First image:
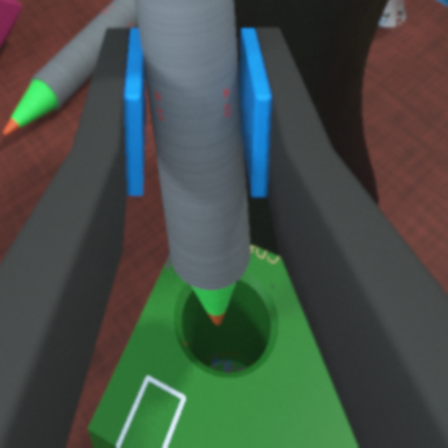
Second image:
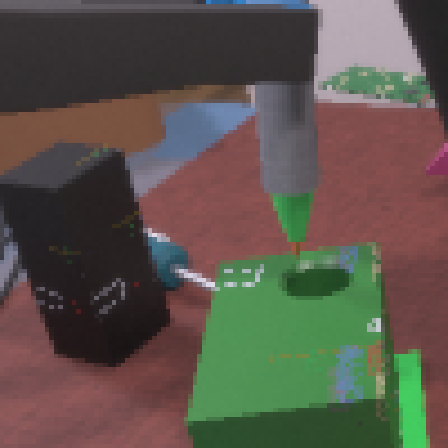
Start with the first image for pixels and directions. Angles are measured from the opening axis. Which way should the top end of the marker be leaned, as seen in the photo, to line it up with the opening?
Right

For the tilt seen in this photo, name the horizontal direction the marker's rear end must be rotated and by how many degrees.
Right, 2°

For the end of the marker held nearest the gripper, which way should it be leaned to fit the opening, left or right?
right

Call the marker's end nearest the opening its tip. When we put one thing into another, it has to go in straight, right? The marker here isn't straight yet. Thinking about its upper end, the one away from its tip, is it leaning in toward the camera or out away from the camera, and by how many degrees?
Out away from the camera, 7 degrees.

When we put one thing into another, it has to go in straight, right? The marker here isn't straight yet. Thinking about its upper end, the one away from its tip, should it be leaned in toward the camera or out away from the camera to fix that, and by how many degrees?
In toward the camera, 7 degrees.

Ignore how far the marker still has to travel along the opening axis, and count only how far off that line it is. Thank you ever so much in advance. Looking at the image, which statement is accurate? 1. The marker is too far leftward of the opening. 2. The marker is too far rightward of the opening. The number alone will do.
1

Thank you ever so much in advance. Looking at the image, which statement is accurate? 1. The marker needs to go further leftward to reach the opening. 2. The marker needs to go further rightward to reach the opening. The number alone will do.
2

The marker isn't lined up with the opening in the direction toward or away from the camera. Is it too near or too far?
Too near
